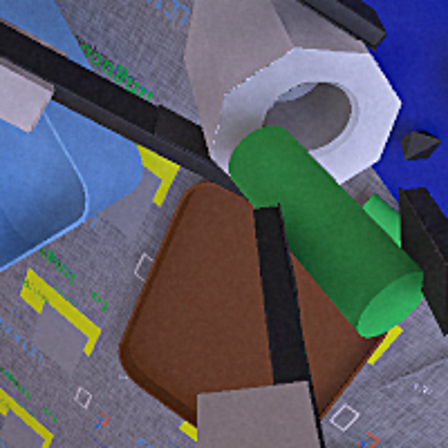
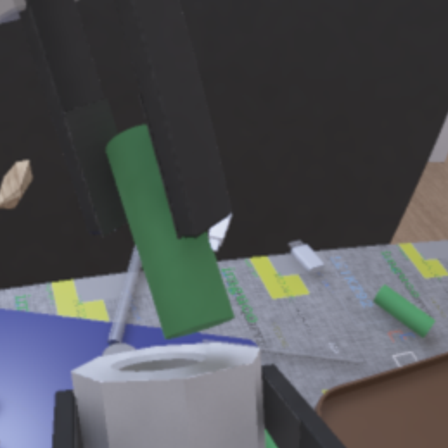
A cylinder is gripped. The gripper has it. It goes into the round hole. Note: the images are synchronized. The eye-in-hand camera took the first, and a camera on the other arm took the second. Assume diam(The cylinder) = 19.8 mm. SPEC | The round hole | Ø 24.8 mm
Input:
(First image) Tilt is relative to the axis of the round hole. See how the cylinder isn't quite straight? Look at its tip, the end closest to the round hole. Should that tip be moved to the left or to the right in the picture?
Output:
Right
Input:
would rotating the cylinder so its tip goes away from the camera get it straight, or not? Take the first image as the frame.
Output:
yes
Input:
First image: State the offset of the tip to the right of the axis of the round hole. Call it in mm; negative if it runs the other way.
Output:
-16.3
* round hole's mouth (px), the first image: (311, 121)
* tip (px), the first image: (261, 156)
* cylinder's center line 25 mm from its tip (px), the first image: (312, 215)
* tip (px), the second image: (200, 328)
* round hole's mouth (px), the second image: (158, 361)
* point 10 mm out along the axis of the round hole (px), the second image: (155, 327)
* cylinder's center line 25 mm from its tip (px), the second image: (172, 242)
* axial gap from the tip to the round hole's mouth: 9.9 mm
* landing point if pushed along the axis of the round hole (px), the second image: (203, 364)
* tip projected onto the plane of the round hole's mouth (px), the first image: (252, 133)
